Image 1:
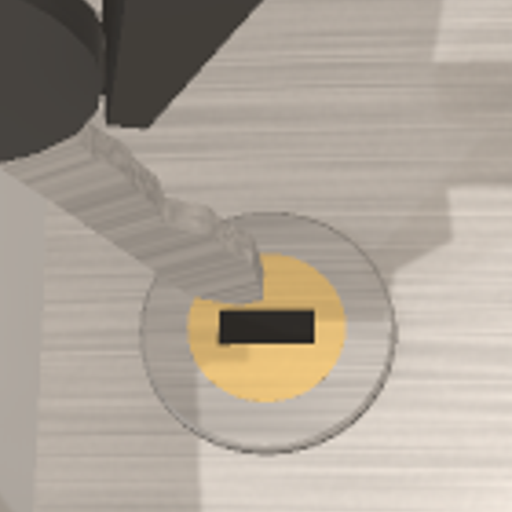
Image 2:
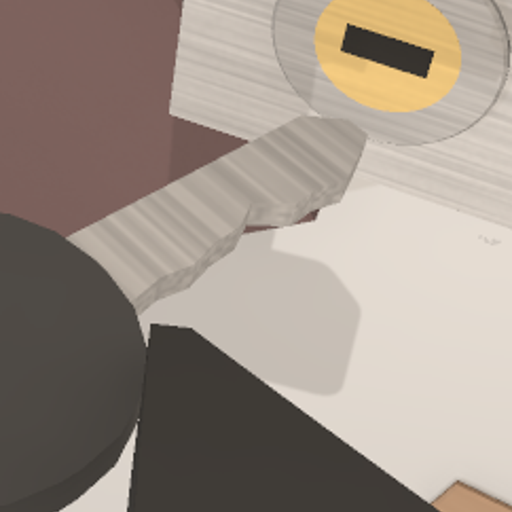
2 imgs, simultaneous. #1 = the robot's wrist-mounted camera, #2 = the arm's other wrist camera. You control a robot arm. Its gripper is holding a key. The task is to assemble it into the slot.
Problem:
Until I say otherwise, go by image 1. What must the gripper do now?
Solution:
Tilt the key's rear end 25.3 degrees right and 10.5 degrees closer to the camera, pivoting on its tip. Shift the key 0.0013 m farther from the camera. Then slide it straight in.
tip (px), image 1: [252, 288]
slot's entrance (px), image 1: [266, 326]
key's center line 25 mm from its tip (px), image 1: [51, 145]
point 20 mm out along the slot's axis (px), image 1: [238, 223]
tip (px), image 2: [354, 138]
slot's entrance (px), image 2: [387, 51]
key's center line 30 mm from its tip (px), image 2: [62, 301]
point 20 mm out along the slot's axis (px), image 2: [329, 200]
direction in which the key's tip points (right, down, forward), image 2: [0.76, -0.36, 0.54]
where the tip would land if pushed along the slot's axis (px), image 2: [383, 62]
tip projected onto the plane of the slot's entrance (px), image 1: [266, 341]
